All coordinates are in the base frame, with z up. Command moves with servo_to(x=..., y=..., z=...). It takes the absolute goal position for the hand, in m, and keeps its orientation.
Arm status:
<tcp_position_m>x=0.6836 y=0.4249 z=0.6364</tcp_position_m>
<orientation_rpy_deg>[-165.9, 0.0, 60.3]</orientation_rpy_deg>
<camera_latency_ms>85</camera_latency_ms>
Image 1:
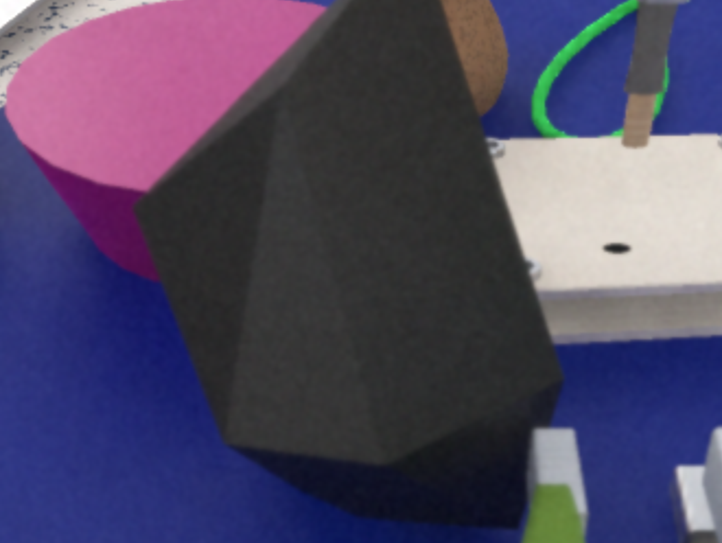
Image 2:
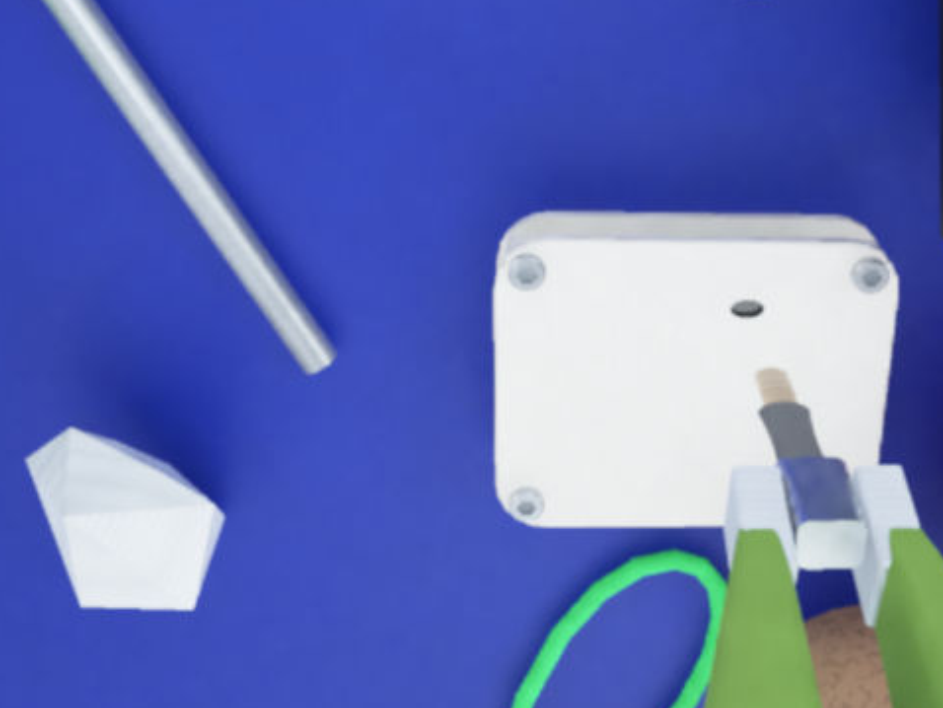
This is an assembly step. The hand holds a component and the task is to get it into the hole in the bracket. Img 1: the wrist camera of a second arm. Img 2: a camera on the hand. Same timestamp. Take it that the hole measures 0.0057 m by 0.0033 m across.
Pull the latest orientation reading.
[-165.9, 0.0, 60.3]
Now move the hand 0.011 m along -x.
servo_to(x=0.6726, y=0.4249, z=0.6364)
